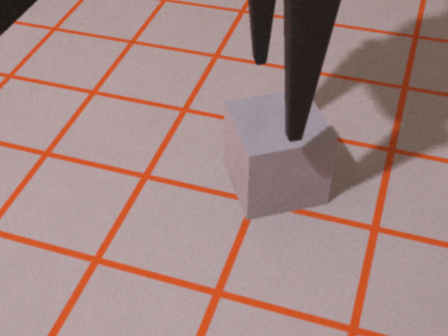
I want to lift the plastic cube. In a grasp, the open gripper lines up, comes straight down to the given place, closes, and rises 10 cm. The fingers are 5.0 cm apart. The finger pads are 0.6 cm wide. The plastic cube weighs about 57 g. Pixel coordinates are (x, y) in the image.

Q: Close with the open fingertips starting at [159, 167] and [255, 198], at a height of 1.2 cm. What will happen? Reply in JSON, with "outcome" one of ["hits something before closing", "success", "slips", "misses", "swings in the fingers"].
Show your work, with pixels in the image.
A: Way in: a finger hits the plastic cube at [261, 151].
Answer: {"outcome": "hits something before closing"}
